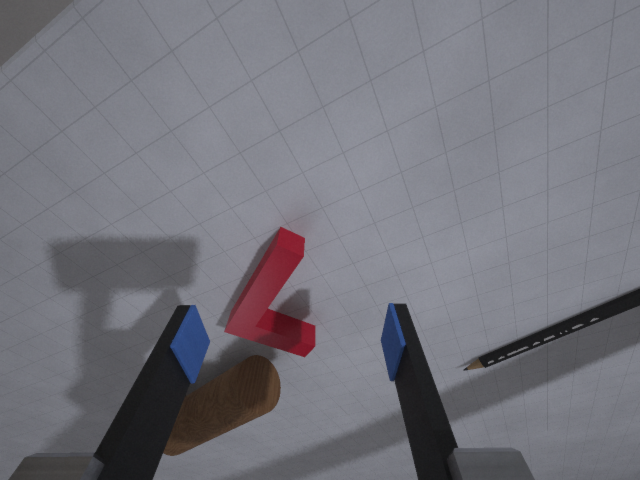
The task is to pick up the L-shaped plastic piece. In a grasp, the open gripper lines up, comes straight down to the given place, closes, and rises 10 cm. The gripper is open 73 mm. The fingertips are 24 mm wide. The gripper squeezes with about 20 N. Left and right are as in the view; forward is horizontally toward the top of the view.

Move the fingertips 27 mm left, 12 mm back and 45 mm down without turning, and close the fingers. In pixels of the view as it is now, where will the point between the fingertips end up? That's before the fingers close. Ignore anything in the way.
(252, 271)

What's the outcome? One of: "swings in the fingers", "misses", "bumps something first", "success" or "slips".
success

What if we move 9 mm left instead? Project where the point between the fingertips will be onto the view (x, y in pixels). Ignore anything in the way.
(272, 323)

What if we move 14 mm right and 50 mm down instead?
(324, 248)

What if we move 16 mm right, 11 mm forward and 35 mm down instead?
(329, 248)

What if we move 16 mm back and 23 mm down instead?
(299, 305)
